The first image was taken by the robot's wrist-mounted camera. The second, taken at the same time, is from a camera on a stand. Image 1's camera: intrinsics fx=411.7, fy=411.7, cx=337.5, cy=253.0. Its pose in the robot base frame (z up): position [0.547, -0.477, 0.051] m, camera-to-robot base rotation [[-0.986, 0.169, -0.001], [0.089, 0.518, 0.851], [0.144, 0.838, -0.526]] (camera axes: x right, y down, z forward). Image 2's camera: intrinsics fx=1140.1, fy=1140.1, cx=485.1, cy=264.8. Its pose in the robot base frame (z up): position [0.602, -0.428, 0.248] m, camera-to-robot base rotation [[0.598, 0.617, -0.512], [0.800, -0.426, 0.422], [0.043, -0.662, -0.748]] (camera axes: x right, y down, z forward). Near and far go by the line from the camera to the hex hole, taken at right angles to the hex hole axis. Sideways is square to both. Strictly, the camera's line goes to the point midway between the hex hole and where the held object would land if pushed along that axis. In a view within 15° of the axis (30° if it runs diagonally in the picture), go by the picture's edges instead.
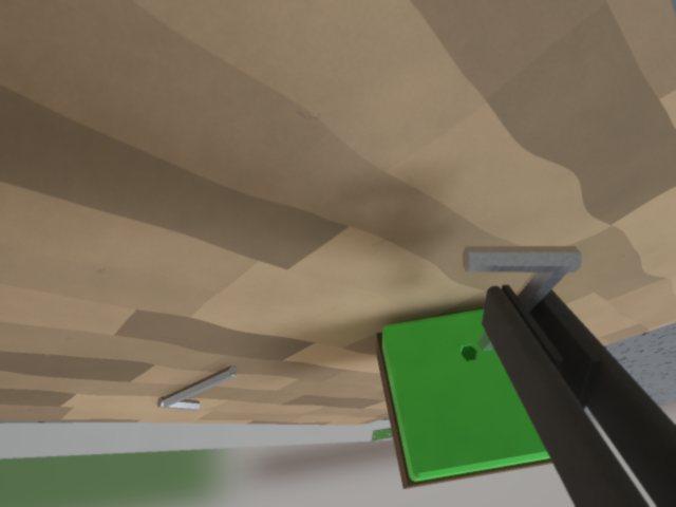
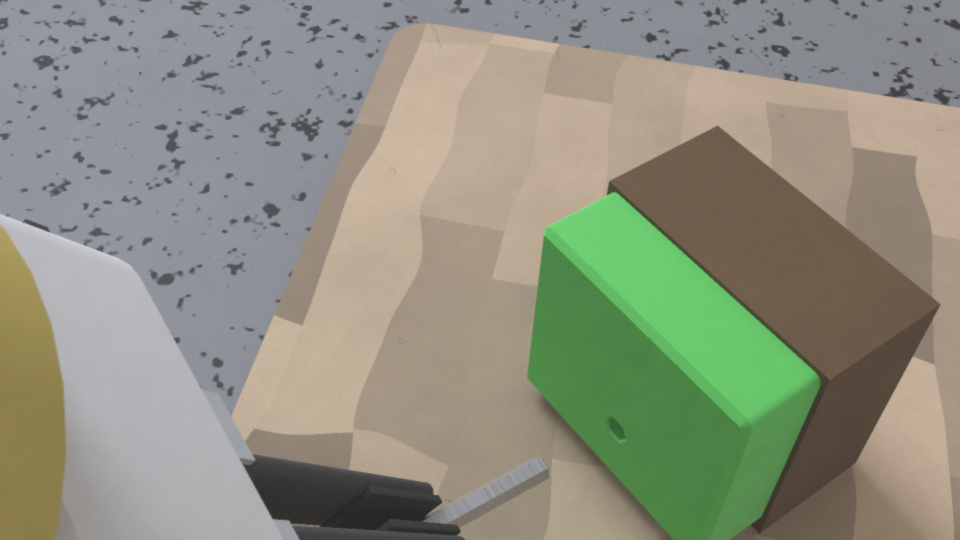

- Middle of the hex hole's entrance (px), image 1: (469, 352)
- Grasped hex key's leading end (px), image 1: (485, 343)
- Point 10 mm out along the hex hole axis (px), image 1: (473, 345)
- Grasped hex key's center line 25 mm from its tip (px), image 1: (506, 320)
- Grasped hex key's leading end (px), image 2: (543, 466)
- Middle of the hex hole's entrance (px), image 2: (615, 429)
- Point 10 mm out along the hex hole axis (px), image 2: (585, 448)
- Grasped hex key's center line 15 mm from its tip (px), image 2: (492, 494)
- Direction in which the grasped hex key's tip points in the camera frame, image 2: [0.83, -0.37, 0.41]
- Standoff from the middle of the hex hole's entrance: 24 mm
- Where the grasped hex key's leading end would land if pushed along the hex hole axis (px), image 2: (617, 420)
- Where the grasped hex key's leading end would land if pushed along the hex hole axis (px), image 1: (472, 362)

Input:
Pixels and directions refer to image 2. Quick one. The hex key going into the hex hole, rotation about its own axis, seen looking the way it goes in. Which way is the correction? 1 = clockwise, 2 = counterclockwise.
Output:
2

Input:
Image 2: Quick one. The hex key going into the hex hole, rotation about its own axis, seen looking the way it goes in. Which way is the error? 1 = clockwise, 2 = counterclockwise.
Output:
1

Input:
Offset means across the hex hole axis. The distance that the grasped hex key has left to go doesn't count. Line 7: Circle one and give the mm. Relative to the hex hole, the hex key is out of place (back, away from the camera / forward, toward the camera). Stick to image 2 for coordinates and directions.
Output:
Forward, toward the camera, 4 mm

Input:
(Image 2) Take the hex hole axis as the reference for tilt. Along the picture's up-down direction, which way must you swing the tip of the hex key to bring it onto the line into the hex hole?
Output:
Upward

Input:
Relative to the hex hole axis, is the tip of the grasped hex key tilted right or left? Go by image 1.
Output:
Left

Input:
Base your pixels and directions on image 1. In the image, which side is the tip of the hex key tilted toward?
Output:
Left
